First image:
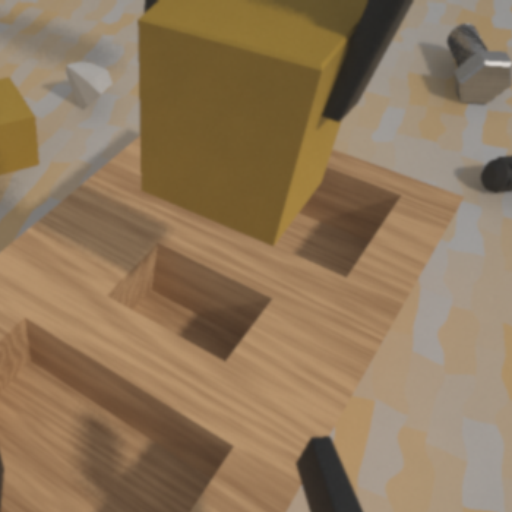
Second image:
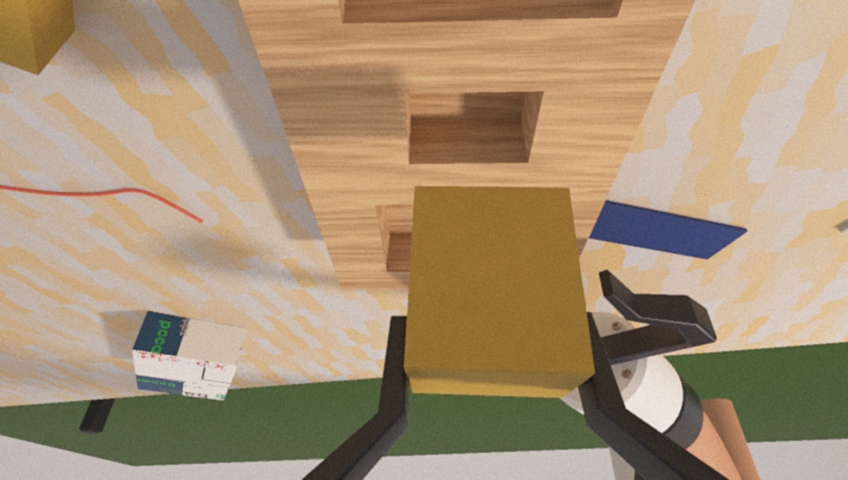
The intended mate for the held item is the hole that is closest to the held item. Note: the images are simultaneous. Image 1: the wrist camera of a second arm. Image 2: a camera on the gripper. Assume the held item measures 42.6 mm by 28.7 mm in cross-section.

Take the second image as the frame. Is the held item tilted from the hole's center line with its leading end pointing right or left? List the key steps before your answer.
Leading end at (486, 212)
50 mm back along its center line: (492, 380)
If it were straight, that would be at (500, 374)
The difference has a component of 9.1 px left
At about 4.09 px/mm, that's 9.1 / 4.09 = 2.2 mm
Its tail end leans asin(2.2 / 50) = 3° that way, so its leading end points right
=> right

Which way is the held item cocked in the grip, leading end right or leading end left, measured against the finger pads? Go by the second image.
right

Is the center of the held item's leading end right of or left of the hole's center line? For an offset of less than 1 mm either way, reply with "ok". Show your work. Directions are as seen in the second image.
Leading end at (486, 212), hole at (470, 130)
Gap along the axis ≈ 44.0 mm
Pushed straight in, it lands at (478, 117)
Its miss has a component of 8.7 px right
Scale that way ≈ 2.76 px/mm
Offset = 8.7 / 2.76 = 3.2 mm
=> right

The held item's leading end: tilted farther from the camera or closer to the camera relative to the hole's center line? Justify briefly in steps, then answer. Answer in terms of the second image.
Leading end at (486, 212)
50 mm back along its center line: (492, 380)
If it were straight, that would be at (500, 374)
The difference has a component of 7.8 px farther from the camera
At about 1.35 px/mm, that's 7.8 / 1.35 = 5.8 mm
Its tail end leans asin(5.8 / 50) = 7° that way, so its leading end points closer to the camera
=> closer

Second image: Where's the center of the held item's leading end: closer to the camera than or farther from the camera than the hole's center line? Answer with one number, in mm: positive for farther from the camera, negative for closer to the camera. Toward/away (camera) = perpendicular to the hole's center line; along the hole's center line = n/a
-5.9

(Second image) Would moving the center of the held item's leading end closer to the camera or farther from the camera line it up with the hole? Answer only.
farther

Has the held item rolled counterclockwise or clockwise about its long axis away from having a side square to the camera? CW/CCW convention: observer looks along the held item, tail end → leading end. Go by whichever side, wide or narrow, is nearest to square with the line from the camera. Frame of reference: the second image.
clockwise
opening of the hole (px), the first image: (188, 297)
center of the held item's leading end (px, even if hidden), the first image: (229, 188)
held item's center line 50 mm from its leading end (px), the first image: (256, 11)
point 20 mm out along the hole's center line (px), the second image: (473, 169)
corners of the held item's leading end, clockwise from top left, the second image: (417, 185), (566, 187), (546, 235), (420, 233)
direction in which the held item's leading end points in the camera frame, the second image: [0.04, -0.88, 0.48]
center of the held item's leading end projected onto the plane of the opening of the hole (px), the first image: (203, 289)

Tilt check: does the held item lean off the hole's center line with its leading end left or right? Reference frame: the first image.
right

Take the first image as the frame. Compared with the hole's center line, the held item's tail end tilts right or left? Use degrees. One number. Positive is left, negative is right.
4
